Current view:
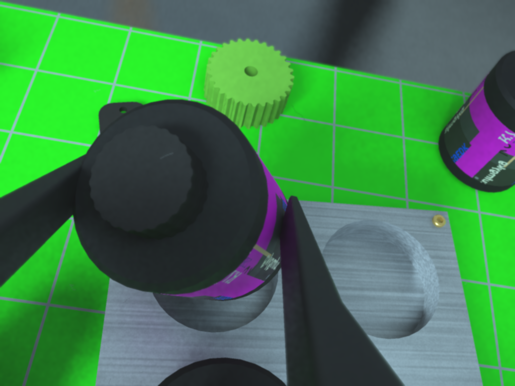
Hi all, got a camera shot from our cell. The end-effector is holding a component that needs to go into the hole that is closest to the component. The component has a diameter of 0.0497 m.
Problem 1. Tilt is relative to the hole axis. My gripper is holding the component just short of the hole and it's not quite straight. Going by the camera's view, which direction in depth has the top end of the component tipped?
Toward the camera
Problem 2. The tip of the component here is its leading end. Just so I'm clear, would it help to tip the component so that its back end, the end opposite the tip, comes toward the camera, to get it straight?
No
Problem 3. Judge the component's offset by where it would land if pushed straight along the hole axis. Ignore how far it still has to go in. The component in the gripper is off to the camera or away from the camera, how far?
Away from the camera, 5 mm.
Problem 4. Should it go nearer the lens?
Yes
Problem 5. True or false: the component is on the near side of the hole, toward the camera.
False
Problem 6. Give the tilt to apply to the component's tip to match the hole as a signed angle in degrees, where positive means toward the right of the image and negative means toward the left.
-17.0°
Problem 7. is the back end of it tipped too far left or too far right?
left
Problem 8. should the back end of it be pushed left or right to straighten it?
right
